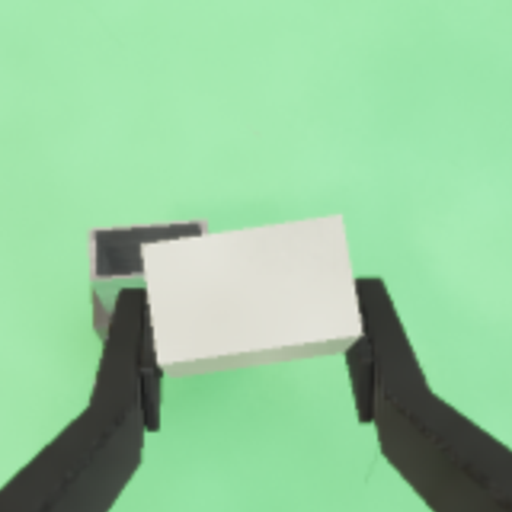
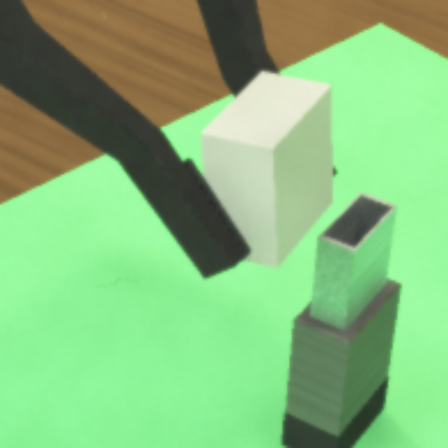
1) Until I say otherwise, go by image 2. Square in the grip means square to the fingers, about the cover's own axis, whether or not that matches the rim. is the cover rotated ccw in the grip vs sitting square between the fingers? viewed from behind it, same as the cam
yes
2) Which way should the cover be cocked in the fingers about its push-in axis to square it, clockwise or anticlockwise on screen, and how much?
clockwise, 6°
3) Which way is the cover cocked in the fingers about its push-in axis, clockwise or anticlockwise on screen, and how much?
anticlockwise, 6°
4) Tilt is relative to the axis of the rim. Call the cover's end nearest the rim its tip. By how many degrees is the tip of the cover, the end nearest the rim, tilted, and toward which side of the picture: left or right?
6° to the right
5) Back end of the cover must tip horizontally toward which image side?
Right
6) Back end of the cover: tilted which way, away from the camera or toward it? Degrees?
Away from the camera, 3°
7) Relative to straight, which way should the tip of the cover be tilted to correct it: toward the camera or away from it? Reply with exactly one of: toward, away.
away
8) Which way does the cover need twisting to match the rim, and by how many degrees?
Clockwise, 4°
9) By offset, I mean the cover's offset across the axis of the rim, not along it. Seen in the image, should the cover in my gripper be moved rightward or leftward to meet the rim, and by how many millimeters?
Rightward, 17.6 mm
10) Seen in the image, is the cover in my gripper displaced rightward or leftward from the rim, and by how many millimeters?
Leftward, 17.6 mm
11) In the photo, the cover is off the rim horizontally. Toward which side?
The left side
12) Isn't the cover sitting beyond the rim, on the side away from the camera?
No
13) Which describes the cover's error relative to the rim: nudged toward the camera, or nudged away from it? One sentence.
It's nudged toward the camera.
